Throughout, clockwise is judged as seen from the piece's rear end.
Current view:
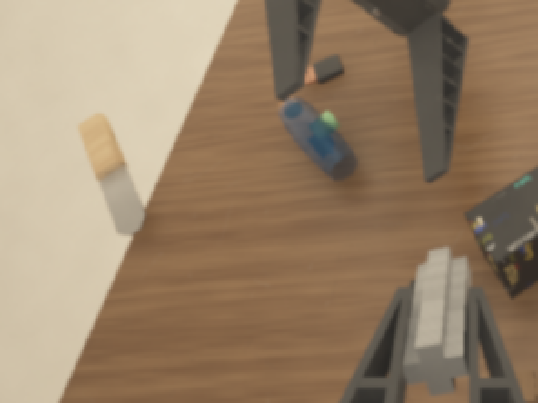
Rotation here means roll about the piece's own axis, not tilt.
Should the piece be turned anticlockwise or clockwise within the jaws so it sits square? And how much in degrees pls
clockwise, 12.6 degrees
